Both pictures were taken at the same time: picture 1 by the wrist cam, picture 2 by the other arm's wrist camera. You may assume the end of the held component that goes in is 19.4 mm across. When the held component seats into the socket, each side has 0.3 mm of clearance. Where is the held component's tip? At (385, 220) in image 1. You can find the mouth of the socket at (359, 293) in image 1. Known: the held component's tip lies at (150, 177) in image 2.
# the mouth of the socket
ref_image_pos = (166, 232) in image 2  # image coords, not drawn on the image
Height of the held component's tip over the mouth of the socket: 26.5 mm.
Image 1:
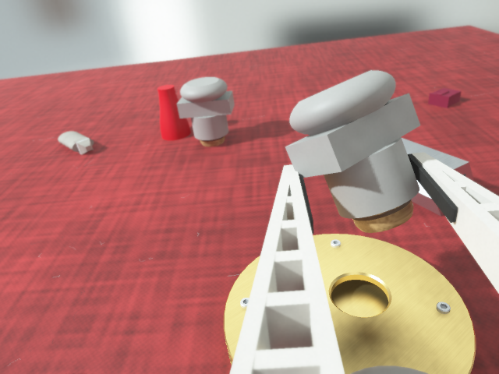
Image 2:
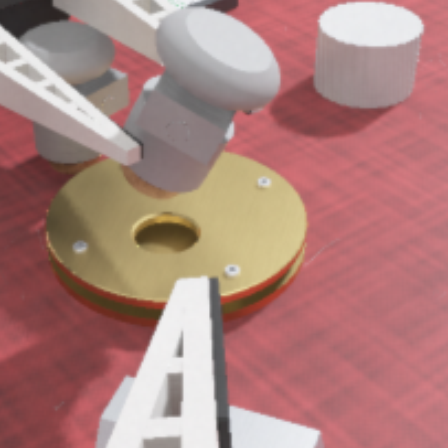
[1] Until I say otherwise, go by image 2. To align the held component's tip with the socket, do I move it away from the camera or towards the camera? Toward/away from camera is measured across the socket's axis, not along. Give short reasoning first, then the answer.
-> Image 2: leading end at (150, 177), socket at (166, 232)
Image 1: leading end at (385, 220), socket at (359, 293)
Let g be the gap along the axis, d the offset away from image 2's camera, and s the offset to the right in image 2
s ≈ -4.0 mm
In image 2 it looks 15.4 mm out along the axis: 0.8 g + 0.6 d + 0.01 s = 15.4
In image 1 it looks 24.1 mm out along the axis: 0.69 g - 0.67 d + 0.25 s = 24.1
Solving: g = 26.7 mm, d = -9.9 mm
So: Away
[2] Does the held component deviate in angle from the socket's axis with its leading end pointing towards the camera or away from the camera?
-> Away
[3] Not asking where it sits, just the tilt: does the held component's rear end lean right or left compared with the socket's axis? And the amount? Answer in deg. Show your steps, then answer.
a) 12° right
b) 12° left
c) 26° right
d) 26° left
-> Leading end at (150, 177)
30 mm back along its center line: (198, 93)
If it were straight, that would be at (146, 78)
The difference has a component of 51.3 px right
At about 3.91 px/mm, that's 51.3 / 3.91 = 13.1 mm
Its rear end leans asin(13.1 / 30) = 26° that way, so its leading end points left
So: c
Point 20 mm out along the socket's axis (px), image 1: (361, 249)
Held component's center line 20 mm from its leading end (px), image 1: (364, 165)
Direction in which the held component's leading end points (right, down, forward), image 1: [0.40, 0.91, 0.14]
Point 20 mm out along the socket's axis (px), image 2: (164, 176)
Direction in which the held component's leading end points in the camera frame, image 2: [-0.42, 0.61, 0.67]
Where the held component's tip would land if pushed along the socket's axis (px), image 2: (153, 253)
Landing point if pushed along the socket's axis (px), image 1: (380, 279)
